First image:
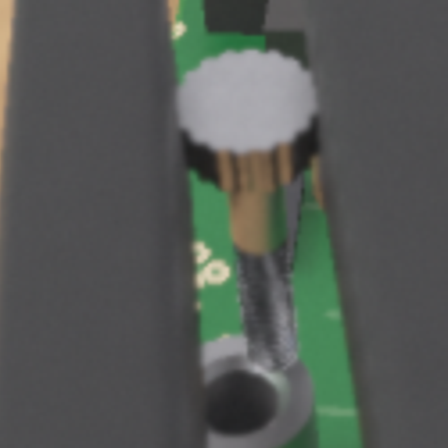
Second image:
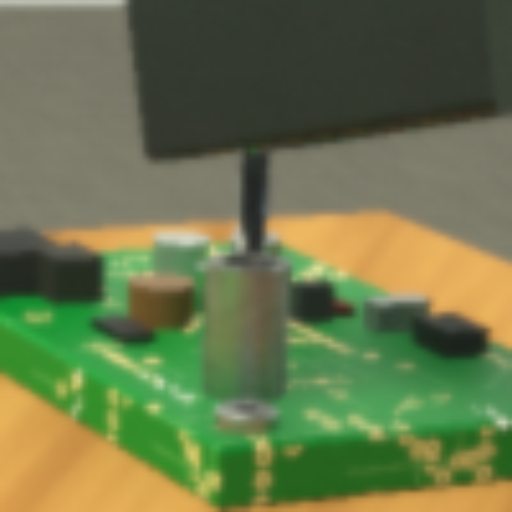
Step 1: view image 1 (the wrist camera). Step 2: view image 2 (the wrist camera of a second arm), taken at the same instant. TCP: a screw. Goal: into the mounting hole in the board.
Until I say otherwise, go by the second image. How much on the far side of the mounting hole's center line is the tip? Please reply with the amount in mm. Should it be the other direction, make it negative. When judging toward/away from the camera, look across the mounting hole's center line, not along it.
3.3
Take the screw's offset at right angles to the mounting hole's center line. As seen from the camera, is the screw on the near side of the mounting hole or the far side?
far
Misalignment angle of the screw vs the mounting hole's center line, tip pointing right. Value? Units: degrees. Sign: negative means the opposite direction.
0
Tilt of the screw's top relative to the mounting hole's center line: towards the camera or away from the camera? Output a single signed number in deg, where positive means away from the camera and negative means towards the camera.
0
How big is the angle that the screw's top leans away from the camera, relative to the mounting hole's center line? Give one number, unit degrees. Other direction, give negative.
0
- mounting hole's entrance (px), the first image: (238, 395)
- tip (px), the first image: (271, 352)
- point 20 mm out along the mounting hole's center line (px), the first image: (205, 140)
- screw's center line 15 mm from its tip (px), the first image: (252, 165)
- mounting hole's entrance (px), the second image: (250, 261)
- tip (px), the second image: (250, 252)
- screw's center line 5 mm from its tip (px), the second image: (253, 200)
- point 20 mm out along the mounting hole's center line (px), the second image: (261, 47)
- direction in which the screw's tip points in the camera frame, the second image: [-0.05, 0.92, 0.38]
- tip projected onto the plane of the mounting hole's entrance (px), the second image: (250, 254)
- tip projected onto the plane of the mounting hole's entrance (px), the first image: (272, 354)
